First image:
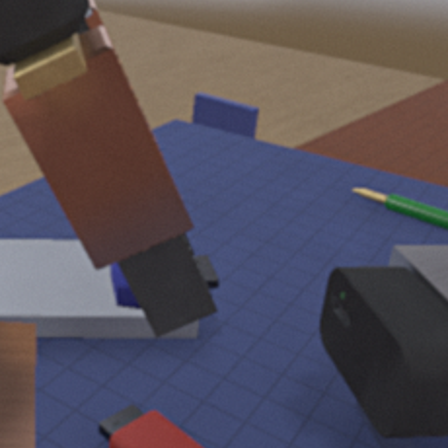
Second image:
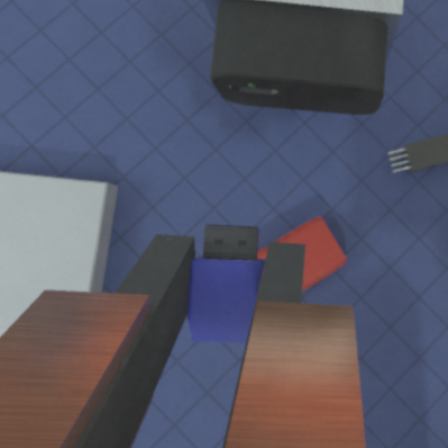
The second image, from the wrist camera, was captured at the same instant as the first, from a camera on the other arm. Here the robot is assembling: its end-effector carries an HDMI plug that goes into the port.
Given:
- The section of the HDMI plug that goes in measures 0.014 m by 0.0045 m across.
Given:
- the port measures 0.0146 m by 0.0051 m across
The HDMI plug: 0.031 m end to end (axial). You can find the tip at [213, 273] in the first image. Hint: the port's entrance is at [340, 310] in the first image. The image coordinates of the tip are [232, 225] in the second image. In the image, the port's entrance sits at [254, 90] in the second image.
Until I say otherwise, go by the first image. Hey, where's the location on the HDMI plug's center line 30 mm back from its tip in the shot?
[115, 281]

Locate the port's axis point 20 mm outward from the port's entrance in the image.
[279, 311]

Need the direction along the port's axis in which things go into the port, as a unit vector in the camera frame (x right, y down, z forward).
[1.00, 0.01, 0.10]

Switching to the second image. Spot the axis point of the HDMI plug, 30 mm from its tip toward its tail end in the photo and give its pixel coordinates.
[225, 336]

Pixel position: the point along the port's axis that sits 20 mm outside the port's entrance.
[248, 154]

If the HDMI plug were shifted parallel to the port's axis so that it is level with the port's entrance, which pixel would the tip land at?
[247, 75]

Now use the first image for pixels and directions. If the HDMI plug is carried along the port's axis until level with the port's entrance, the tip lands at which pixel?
[348, 272]

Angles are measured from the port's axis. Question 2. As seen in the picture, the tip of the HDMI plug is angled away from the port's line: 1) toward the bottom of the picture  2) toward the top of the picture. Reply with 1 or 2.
2

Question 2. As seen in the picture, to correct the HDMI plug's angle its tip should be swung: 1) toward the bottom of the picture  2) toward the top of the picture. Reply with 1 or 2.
1

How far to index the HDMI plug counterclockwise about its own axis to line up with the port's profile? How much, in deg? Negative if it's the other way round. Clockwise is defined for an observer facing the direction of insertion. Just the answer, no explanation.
2

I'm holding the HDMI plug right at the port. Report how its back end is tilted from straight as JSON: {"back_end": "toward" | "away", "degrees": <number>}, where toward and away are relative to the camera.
{"back_end": "away", "degrees": 2}

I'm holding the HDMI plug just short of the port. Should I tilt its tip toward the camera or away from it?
Away from the camera.

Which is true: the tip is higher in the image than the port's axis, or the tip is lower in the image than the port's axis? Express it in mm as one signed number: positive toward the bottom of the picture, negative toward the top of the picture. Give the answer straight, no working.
-11.7

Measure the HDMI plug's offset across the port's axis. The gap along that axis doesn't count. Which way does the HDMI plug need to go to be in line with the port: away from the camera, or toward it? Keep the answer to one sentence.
It needs to go away from the camera.

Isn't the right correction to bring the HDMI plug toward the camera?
No

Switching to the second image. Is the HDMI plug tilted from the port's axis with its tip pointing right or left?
Left

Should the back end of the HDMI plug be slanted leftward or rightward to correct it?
It should be slanted leftward.
